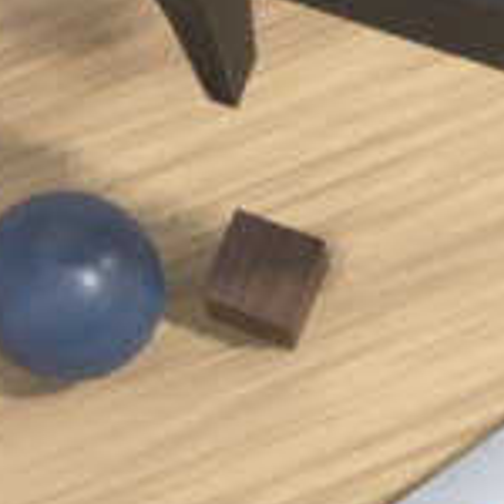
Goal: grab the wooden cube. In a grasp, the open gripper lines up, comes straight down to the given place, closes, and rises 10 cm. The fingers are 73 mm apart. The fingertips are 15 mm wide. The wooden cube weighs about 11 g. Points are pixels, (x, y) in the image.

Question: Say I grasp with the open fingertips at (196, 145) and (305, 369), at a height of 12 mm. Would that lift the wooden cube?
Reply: Yes.
